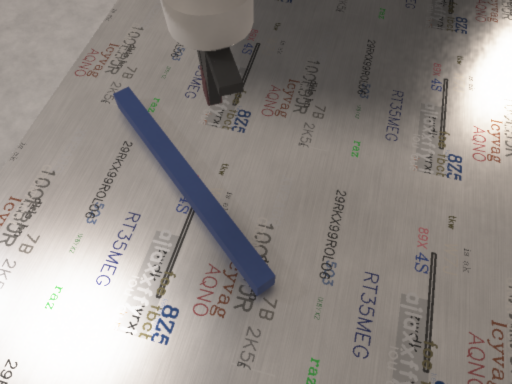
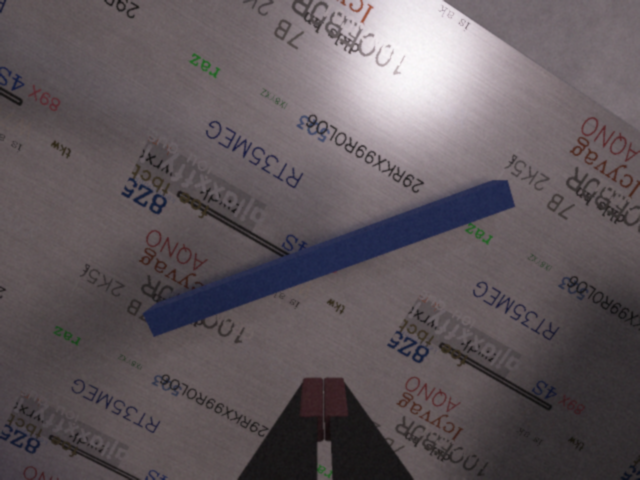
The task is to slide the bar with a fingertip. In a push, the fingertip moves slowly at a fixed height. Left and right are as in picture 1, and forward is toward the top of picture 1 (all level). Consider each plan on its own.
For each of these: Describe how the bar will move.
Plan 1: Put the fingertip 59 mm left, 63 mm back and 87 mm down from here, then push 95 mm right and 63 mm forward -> It slides, and turns counterclockwise by about 35° (seen from above).
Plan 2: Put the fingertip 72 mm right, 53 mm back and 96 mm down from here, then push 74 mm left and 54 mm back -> It slides, and turns clockwise by about 20° (seen from above).
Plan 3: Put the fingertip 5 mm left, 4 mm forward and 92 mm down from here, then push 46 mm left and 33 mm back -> It slides, and turns clockwise by about 20° (seen from above).
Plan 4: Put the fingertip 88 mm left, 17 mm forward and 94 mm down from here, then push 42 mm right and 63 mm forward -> It slides, and turns clockwise by about 20° (seen from above).
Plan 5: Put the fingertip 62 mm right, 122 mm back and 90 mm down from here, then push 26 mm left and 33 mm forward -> It slides along with almost no turn.
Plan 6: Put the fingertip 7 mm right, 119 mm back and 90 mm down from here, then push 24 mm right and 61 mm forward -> It slides, and turns counterclockwise by about 15° (seen from above).
